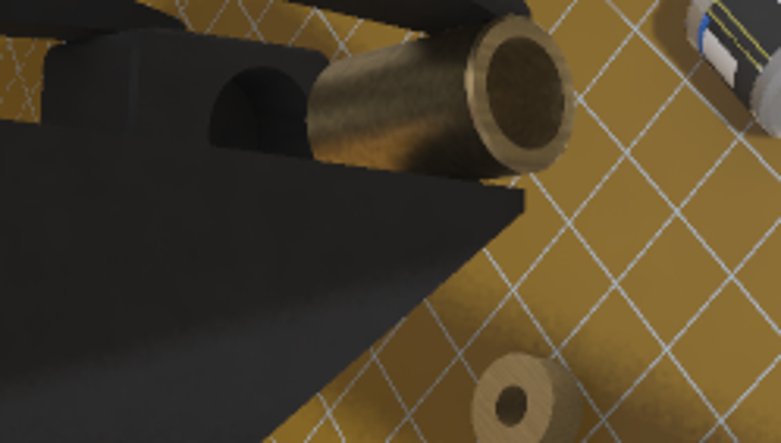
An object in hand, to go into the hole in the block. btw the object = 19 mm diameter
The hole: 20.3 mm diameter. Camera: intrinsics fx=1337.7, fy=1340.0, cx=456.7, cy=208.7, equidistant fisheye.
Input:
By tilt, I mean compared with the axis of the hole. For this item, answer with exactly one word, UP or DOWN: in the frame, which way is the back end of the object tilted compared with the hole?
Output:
UP

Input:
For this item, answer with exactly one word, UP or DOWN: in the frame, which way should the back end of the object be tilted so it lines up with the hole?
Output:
DOWN

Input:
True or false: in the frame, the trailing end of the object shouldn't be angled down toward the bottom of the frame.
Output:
False

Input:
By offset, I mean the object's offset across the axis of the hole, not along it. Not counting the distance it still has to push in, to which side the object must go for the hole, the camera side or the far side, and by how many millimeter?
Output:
To the far side, 3.4 mm.
